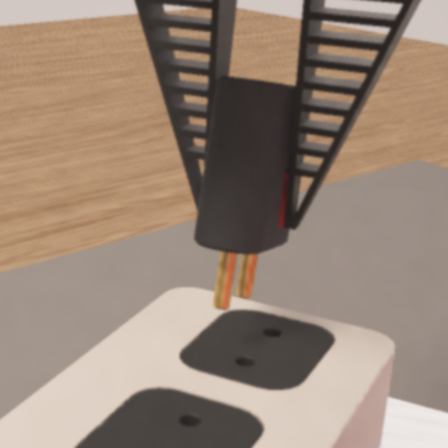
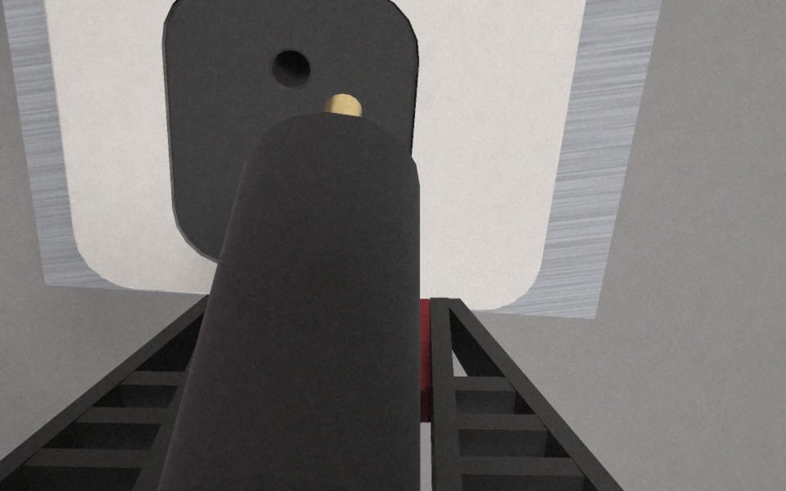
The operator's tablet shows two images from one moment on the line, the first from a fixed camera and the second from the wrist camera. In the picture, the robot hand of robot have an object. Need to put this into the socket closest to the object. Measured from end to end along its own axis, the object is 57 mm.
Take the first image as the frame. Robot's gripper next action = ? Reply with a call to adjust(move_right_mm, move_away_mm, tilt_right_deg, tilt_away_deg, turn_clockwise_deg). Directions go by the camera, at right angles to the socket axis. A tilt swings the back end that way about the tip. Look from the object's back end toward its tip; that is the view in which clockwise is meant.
adjust(7.8, -2.9, -4, -13, 4)
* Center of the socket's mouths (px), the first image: (259, 346)
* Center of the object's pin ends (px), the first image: (232, 302)
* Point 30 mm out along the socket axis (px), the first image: (268, 239)
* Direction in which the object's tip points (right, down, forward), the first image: [-0.14, 0.98, 0.17]
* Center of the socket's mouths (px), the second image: (290, 138)
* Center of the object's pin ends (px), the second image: (346, 173)
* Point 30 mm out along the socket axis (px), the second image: (255, 241)
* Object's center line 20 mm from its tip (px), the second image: (334, 285)
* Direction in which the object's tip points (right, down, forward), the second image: [0.02, -0.66, 0.75]
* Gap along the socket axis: 10.5 mm
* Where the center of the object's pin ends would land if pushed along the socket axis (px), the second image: (351, 142)
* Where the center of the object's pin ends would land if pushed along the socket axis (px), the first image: (229, 338)
